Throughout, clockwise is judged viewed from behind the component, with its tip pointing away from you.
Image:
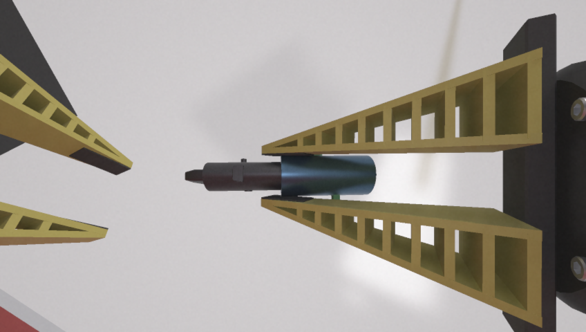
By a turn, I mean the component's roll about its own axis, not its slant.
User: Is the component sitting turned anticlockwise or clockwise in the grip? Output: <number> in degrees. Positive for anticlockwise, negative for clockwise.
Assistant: -10.0
